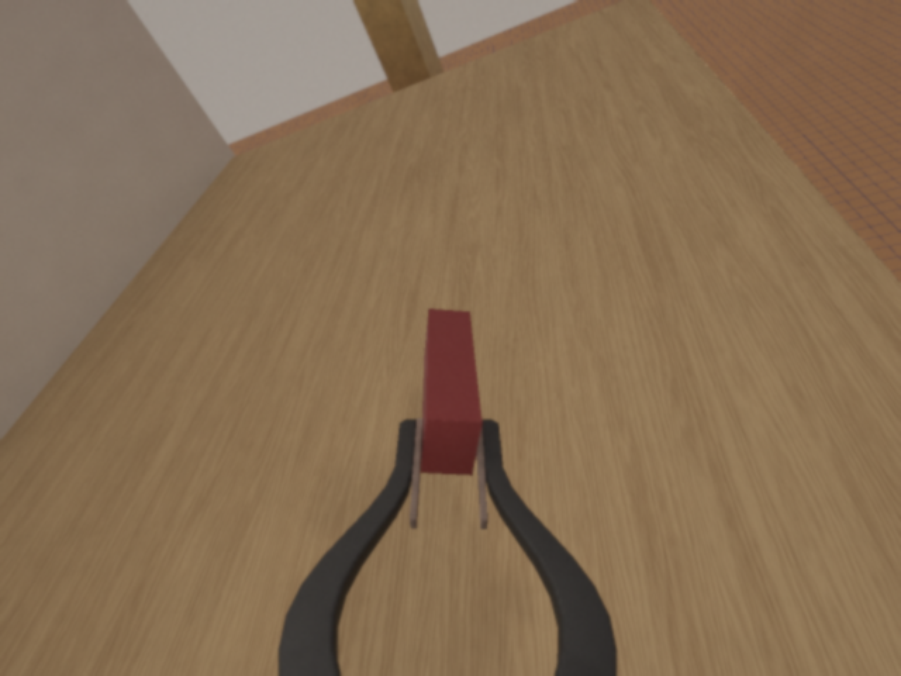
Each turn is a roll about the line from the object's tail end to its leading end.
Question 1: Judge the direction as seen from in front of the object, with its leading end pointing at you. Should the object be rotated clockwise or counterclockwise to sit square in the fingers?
Clockwise

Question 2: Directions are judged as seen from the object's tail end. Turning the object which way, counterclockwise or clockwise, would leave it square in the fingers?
Counterclockwise

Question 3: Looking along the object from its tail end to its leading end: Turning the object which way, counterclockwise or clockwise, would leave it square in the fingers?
Counterclockwise

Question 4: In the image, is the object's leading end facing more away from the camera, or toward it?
Away
